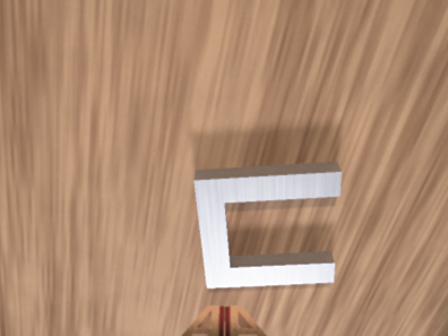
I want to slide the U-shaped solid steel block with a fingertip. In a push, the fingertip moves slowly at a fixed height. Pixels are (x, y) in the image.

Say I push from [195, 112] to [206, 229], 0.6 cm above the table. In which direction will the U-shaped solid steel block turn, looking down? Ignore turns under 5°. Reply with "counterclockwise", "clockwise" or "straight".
counterclockwise
